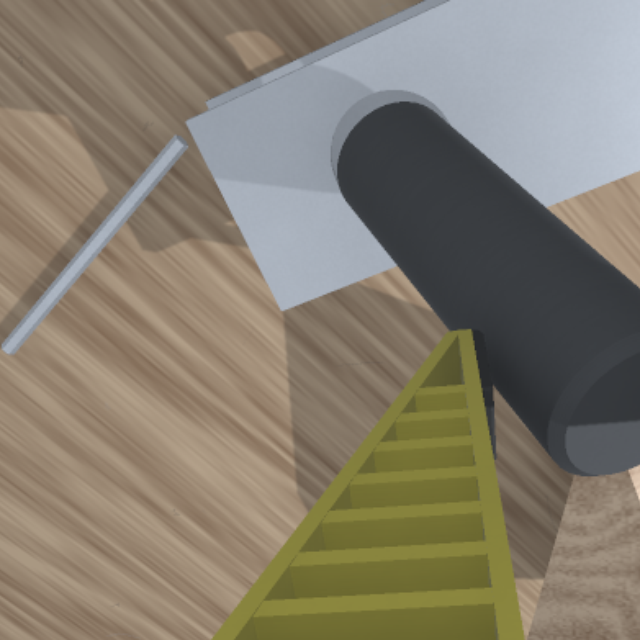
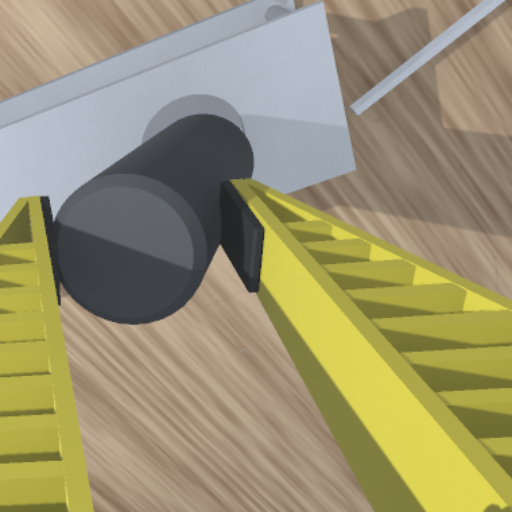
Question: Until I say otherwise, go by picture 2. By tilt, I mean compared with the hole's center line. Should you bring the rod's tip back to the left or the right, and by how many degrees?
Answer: The left, 23°
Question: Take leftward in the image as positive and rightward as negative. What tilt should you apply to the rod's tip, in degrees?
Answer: 23°
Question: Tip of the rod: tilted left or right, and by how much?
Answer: Right by 23°
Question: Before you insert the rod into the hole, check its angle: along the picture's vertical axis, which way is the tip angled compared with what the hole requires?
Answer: Down
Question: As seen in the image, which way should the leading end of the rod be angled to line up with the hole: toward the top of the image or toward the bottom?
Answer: top
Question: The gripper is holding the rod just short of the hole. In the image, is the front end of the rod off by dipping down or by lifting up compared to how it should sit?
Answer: down
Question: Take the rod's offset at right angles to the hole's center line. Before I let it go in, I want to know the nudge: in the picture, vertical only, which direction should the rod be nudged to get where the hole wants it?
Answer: Up
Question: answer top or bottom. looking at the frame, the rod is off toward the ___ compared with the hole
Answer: bottom
